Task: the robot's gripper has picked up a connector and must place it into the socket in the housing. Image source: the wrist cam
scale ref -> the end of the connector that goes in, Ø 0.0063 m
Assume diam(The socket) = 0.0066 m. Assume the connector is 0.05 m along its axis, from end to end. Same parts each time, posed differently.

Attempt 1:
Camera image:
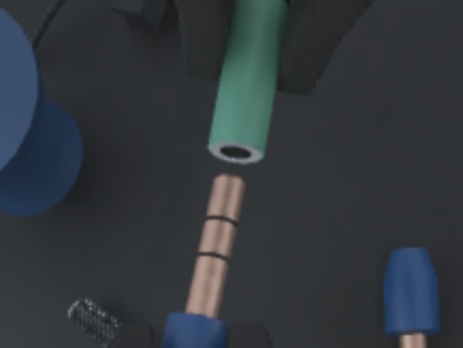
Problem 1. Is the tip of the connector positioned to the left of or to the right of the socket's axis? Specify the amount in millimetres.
0 mm

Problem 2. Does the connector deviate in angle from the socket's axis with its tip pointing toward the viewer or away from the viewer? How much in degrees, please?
away, 2°

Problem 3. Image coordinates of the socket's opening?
(235, 152)

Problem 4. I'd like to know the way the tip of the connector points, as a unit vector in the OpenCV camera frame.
[0.22, -0.97, 0.14]

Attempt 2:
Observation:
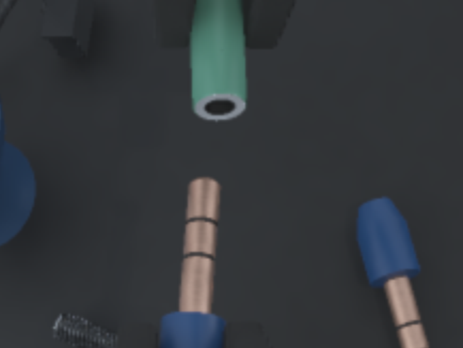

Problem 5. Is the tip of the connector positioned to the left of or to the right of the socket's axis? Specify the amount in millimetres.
left, 4 mm

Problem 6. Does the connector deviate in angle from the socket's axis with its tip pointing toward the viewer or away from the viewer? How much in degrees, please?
away, 1°

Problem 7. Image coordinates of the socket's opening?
(219, 107)

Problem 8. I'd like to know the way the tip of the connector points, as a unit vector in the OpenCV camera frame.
[0.09, -0.97, 0.24]

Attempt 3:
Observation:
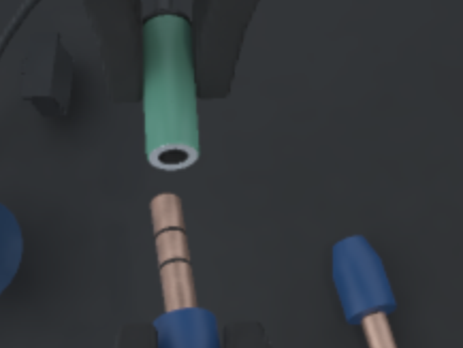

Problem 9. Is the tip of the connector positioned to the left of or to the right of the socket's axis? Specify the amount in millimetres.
left, 2 mm

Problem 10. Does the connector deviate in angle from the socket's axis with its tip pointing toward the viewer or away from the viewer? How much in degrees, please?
away, 8°

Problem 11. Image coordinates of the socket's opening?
(173, 156)

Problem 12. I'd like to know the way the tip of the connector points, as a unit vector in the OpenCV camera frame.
[-0.11, -0.90, 0.42]

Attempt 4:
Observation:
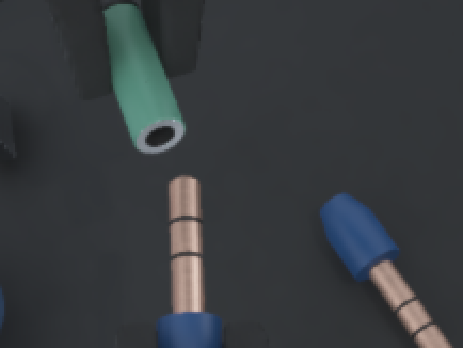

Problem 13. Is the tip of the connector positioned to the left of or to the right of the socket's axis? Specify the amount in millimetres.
right, 1 mm

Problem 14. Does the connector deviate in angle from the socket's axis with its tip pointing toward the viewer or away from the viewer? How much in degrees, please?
toward, 5°

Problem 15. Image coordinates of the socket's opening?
(160, 136)

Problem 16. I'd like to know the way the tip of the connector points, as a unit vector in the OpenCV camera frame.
[-0.02, -0.97, 0.23]
